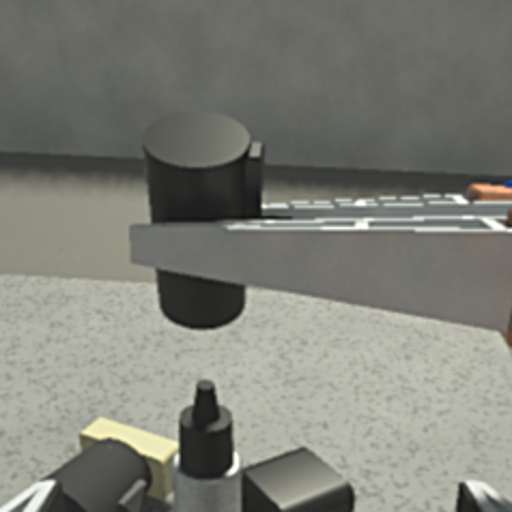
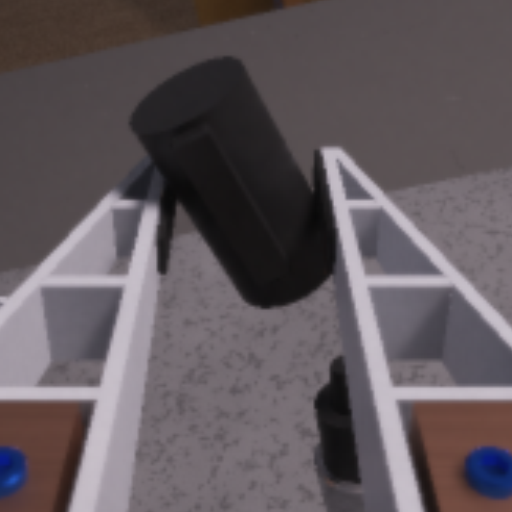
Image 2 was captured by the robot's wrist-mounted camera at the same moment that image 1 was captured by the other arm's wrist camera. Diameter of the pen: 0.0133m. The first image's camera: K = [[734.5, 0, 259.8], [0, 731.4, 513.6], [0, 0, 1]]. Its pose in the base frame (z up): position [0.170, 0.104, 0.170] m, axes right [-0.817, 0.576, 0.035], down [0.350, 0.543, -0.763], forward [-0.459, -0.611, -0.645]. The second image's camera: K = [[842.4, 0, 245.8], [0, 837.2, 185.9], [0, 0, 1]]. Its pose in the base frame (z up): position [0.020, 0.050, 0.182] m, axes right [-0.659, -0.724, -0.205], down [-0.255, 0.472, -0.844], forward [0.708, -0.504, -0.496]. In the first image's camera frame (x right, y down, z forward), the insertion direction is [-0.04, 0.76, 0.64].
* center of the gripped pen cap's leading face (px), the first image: [202, 302]
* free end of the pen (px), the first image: [205, 384]
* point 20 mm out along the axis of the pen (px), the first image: [204, 295]
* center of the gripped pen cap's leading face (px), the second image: [289, 268]
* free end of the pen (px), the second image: [342, 364]
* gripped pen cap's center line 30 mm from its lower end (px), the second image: [192, 105]
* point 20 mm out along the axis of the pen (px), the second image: [322, 264]
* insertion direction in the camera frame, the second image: [0.21, 0.84, 0.50]
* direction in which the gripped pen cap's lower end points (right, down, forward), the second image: [0.45, 0.75, 0.48]
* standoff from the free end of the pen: 20.8 mm
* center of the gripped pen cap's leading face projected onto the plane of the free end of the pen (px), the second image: [313, 371]
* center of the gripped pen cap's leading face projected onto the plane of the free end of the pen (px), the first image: [203, 395]
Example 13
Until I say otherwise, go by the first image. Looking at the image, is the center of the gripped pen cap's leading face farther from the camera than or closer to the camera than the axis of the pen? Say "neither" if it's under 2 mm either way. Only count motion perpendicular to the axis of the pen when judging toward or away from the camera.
closer
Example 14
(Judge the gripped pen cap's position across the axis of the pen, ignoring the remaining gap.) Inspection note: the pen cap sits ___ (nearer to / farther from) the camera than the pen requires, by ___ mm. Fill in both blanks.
Nearer to, 4.8 mm
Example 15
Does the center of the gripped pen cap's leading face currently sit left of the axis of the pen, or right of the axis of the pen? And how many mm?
left, 0.4 mm
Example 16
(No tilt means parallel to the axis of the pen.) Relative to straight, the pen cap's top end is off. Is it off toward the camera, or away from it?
toward
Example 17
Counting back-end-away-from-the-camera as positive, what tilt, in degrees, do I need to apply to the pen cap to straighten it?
15 degrees
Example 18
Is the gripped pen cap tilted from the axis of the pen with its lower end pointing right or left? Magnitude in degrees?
right, 1°
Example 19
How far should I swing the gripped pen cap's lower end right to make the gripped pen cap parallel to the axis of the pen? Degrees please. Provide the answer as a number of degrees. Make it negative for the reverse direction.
-1
